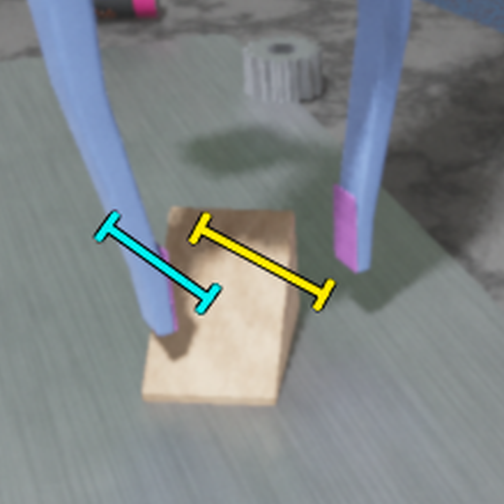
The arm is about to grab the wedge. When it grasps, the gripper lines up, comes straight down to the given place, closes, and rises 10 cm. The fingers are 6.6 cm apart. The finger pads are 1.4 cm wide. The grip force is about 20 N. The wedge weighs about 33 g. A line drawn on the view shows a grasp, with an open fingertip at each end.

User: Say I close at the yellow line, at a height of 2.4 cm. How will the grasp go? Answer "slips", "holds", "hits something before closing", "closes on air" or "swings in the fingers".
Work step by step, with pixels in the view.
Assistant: Open fingertips: [199, 228] and [323, 294]
Way in: clear.
The fingers overlap it by 1.4 cm from their tips.
They meet a corner or a slope.
That's too steep for friction to hold.
Answer: slips
